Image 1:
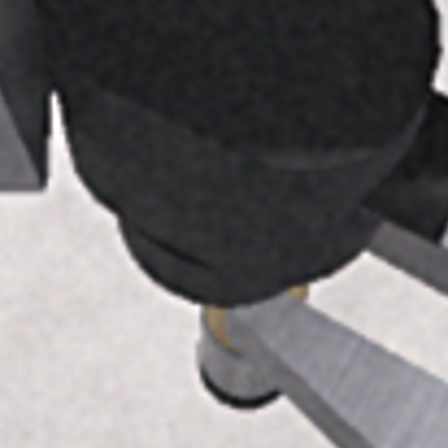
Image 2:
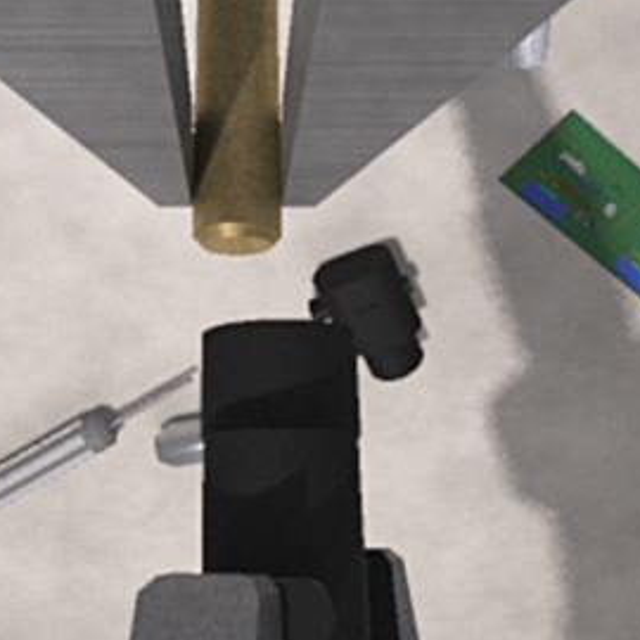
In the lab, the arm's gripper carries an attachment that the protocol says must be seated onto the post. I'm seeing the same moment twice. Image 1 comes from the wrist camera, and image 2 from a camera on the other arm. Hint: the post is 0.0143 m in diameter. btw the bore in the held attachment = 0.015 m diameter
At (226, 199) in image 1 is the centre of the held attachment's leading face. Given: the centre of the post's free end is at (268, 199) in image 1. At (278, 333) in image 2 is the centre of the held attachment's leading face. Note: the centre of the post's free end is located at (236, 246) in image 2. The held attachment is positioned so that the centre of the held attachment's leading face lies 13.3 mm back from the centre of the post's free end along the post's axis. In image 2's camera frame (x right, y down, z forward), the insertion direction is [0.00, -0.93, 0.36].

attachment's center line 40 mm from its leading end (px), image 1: (234, 53)
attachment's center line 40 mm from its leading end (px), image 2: (284, 624)
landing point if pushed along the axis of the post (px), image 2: (277, 250)
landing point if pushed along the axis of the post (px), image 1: (224, 235)
